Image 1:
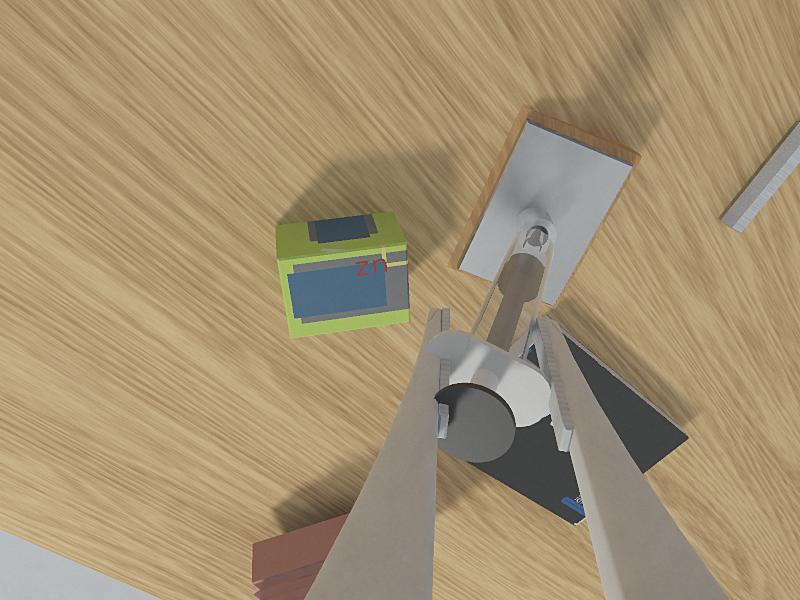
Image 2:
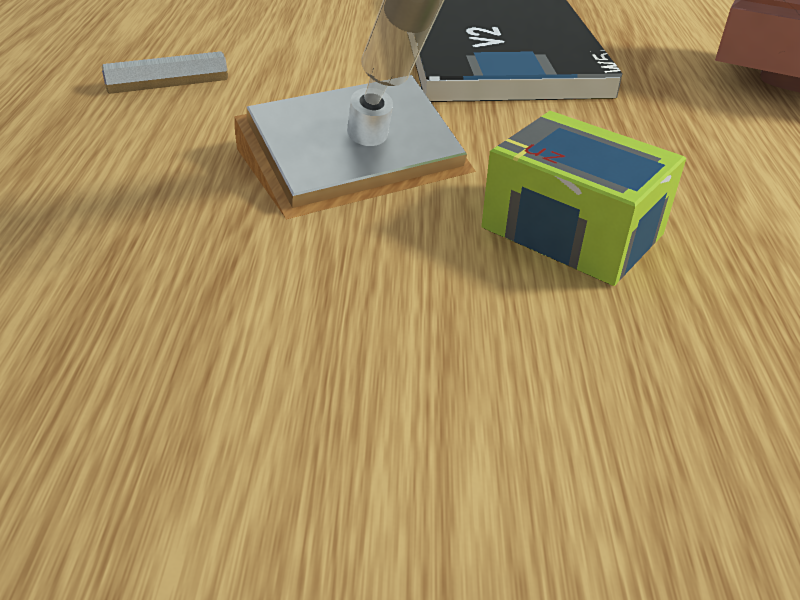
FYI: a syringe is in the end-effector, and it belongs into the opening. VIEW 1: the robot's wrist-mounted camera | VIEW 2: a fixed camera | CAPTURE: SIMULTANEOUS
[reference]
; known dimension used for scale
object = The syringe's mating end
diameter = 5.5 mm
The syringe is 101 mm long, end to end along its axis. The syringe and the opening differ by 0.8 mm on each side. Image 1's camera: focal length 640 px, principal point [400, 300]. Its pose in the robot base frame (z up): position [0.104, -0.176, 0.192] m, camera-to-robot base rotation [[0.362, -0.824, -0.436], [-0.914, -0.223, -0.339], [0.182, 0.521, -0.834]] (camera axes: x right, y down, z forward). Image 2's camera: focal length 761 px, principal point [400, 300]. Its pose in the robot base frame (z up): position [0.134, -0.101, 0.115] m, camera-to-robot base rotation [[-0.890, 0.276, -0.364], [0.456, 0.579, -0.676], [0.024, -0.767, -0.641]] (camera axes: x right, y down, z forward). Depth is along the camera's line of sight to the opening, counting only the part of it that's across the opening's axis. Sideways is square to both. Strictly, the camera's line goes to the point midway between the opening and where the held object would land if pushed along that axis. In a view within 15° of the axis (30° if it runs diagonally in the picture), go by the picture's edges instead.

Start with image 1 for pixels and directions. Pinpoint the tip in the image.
[536, 235]

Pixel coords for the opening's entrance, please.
[537, 236]

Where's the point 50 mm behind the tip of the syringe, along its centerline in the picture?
[512, 302]

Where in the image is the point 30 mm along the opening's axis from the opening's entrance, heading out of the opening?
[550, 274]

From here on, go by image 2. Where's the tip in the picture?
[372, 98]

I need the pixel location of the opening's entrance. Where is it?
[372, 101]

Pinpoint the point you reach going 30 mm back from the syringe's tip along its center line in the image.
[405, 17]

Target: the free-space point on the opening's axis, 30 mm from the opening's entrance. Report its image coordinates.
[386, 5]

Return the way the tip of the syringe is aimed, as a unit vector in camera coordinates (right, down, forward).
[-0.30, 0.42, 0.85]

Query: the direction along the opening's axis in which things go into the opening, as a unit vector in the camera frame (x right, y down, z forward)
[-0.15, 0.58, 0.80]

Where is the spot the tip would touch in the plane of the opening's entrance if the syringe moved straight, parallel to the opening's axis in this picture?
[371, 104]

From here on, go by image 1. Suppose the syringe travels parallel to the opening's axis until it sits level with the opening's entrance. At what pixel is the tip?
[535, 232]

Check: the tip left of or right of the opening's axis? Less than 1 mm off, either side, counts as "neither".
neither

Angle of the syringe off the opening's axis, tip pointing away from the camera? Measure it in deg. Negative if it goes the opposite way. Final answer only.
5

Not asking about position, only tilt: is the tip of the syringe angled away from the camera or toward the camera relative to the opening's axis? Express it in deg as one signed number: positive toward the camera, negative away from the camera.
-5

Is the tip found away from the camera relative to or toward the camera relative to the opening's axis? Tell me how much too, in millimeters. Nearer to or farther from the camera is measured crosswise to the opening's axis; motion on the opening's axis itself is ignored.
Toward, 1 mm

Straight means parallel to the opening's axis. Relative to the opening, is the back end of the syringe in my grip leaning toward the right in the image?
No

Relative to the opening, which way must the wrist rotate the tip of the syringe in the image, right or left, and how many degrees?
Left, 12 degrees

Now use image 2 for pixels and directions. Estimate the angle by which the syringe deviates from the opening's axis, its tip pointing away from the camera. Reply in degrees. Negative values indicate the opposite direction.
9
